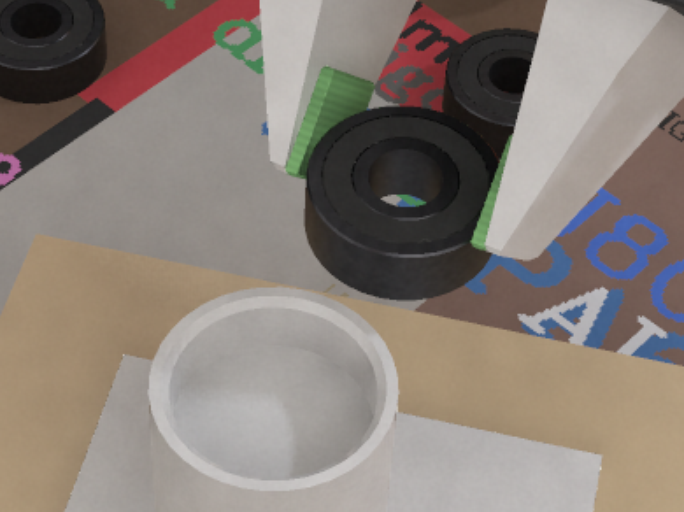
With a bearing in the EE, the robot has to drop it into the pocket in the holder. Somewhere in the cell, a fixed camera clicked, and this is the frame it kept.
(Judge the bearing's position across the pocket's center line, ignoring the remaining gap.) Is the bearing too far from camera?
Yes

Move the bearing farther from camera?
No

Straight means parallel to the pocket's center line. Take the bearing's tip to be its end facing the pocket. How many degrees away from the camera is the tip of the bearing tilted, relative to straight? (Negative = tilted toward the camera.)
2°

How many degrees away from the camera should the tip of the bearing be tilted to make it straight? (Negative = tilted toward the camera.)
-2°

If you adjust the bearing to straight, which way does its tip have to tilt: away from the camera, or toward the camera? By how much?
Toward the camera, 2 degrees

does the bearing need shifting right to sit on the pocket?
no

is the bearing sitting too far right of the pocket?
yes

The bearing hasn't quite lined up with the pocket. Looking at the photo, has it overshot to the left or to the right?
It has overshot to the right.
